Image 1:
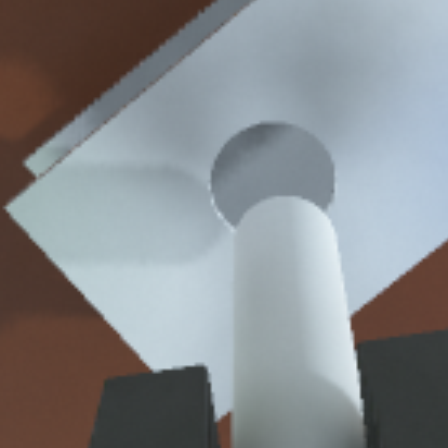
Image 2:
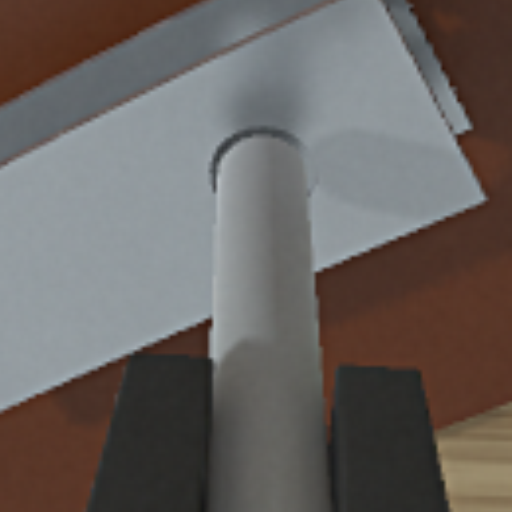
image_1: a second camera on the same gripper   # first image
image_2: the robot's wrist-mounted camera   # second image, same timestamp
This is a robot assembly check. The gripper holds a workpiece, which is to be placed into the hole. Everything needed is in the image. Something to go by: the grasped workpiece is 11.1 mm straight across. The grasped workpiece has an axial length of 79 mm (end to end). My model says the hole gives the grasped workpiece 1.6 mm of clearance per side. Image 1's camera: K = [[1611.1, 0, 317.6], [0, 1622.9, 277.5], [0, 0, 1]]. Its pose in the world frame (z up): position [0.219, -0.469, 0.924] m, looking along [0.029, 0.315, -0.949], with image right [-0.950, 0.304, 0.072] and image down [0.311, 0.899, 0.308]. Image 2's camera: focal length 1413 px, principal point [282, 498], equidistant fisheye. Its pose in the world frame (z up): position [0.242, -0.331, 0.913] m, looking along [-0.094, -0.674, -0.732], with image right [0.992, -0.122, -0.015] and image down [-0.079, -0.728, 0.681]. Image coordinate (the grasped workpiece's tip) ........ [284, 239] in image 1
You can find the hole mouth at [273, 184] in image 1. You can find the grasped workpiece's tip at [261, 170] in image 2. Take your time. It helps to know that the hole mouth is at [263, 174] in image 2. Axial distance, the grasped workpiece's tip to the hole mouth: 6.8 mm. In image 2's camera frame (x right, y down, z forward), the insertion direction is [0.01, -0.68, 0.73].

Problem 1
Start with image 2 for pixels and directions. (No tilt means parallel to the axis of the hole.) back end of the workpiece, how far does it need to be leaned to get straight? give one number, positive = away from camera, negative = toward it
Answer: +3.2°
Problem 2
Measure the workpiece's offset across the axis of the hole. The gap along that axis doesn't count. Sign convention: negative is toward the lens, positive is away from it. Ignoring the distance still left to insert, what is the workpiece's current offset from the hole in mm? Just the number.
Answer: -4
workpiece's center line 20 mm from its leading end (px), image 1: [289, 310]
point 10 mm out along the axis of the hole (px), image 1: [277, 208]
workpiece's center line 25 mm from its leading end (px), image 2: [263, 269]
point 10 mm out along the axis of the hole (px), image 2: [261, 213]
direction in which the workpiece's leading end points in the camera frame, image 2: [-0.02, -0.64, 0.77]
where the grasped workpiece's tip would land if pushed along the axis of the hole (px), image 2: [263, 144]
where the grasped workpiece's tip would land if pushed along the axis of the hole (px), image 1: [281, 222]
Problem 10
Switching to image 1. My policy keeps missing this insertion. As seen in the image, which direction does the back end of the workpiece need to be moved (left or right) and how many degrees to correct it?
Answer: Right, 2.0 degrees
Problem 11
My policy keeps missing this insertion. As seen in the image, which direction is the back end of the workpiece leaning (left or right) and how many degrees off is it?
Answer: Left, 2.0 degrees
